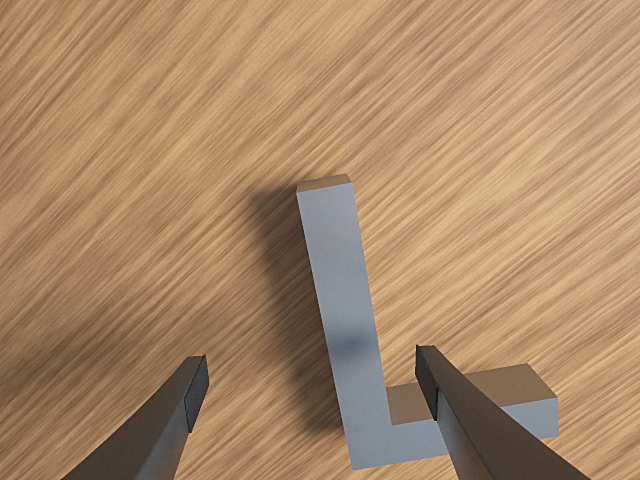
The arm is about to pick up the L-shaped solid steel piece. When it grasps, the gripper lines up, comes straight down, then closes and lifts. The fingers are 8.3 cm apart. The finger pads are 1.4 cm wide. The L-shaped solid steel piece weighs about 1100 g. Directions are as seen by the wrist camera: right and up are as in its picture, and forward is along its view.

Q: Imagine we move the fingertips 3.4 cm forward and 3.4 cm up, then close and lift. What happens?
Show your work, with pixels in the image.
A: Open fingertips: (226, 277) and (398, 269)
Their height above the table: 0.7 cm
Way in: clear.
The fingers overlap it by 2.2 cm from their tips.
Width at the pads: 2.7 cm
Once gripped, the pads press on it about 15° from head-on.
Weight: about 1100 g
Center of mass: (393, 358), 5.1 cm horizontally from the middle of where it's gripped
That's more twist than the pads can resist.
Answer: It swings in the fingers, since they grip too far from its center of mass.
